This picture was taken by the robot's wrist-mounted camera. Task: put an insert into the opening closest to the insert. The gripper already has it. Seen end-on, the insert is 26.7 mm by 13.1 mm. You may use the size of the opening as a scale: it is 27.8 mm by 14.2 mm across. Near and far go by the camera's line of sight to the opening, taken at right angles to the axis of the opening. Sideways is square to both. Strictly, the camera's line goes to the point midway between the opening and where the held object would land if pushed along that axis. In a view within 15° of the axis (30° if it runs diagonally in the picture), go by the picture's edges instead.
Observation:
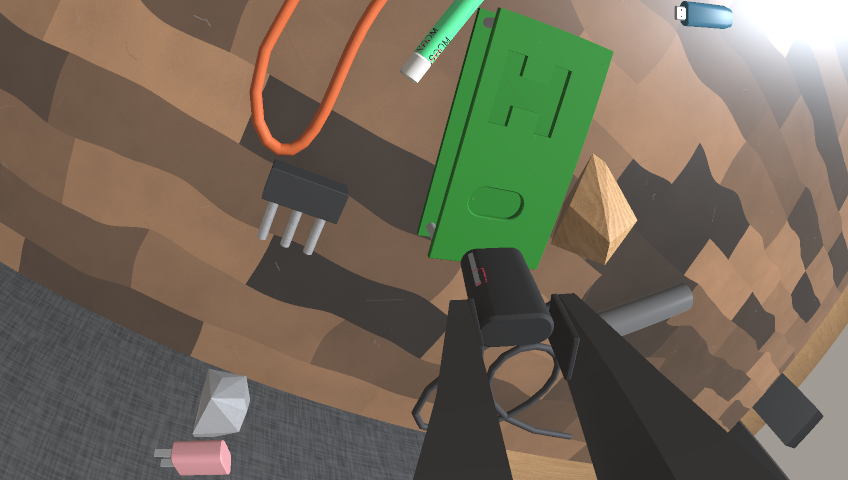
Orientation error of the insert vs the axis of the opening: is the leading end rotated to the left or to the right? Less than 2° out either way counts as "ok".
Right

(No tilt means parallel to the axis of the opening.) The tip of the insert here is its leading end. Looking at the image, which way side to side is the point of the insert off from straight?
Right

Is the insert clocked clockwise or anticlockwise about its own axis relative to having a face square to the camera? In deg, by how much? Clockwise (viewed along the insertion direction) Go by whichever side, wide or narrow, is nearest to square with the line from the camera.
Clockwise, 19.2°

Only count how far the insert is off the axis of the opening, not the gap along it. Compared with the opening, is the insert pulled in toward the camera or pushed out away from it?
Pushed out

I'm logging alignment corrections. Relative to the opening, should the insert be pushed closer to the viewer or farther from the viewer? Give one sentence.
It should be pushed closer to the viewer.

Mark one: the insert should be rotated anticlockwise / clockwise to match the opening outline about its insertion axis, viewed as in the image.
clockwise

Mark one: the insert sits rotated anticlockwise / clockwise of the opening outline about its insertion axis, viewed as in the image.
anticlockwise

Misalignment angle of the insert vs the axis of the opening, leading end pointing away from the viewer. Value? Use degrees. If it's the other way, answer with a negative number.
8.6

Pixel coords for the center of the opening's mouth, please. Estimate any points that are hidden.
[496, 204]

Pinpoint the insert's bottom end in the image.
[491, 260]

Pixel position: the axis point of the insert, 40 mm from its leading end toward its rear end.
[510, 316]

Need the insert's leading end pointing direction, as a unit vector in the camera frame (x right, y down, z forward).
[-0.03, -0.44, 0.90]

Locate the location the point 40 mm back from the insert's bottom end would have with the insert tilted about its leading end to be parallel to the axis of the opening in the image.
[530, 318]

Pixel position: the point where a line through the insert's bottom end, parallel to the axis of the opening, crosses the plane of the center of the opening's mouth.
[473, 233]

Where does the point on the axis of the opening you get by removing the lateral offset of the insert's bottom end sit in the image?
[518, 228]
